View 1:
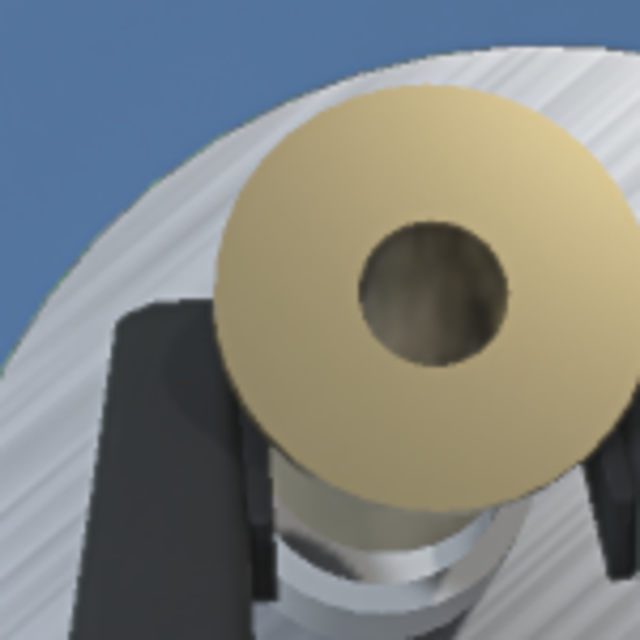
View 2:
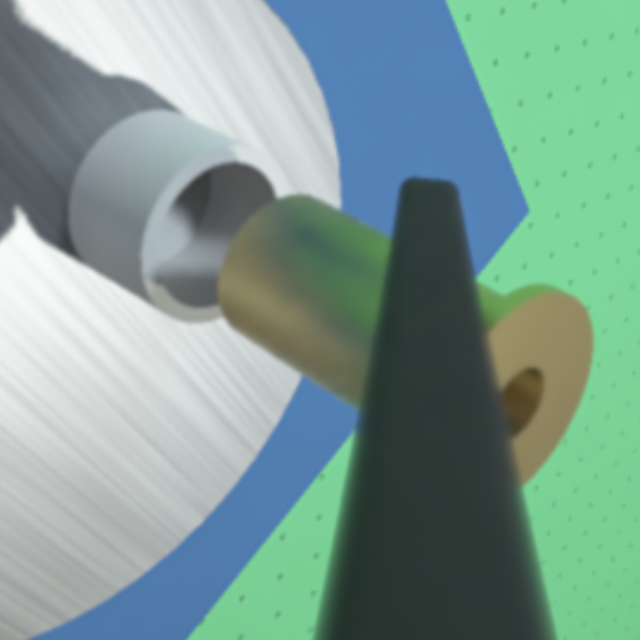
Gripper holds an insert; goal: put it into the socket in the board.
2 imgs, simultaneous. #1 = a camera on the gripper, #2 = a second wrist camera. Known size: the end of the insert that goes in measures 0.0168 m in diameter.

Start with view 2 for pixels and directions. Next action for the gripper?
It's lined up and straight, so slide it straight in.
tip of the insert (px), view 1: (385, 420)
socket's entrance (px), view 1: (379, 454)
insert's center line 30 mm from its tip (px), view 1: (427, 308)
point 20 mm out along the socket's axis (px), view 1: (395, 384)
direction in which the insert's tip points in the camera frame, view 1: [-0.01, 0.27, 0.96]
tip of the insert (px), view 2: (281, 267)
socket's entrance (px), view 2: (220, 236)
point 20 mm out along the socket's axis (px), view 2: (345, 302)
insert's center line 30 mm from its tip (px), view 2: (489, 389)
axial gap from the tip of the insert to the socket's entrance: 10 mm
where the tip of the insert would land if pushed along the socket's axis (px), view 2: (220, 235)
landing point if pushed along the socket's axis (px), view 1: (377, 454)
